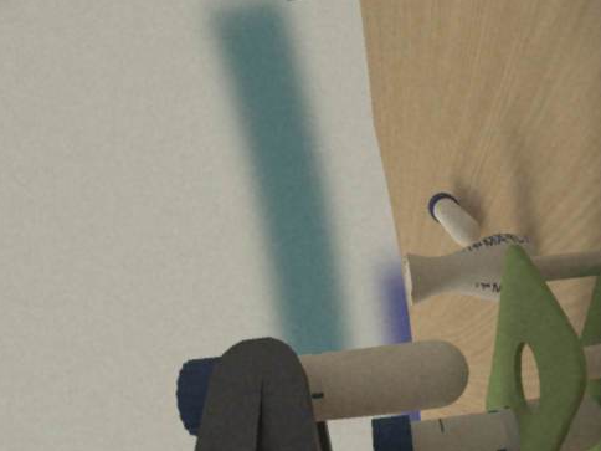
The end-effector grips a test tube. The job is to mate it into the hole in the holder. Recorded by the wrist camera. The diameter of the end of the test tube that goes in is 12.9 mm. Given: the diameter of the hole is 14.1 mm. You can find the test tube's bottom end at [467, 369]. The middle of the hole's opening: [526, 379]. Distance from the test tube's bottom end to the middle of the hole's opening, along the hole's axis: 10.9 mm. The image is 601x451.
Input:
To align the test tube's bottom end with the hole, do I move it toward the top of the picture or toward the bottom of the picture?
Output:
Down
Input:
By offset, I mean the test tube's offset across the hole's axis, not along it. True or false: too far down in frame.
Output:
False
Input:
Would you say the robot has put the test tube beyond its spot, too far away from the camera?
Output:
Yes
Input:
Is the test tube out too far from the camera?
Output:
Yes
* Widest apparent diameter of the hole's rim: 75 px
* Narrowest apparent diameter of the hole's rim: 24 px
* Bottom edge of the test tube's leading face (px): [468, 376]
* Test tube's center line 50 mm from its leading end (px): [214, 396]
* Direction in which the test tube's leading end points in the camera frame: [0.97, -0.12, -0.22]
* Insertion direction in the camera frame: [0.97, -0.12, -0.22]
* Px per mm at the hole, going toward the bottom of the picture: 5.4
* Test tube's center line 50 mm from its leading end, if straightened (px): [214, 396]
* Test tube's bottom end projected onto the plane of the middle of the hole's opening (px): [521, 361]
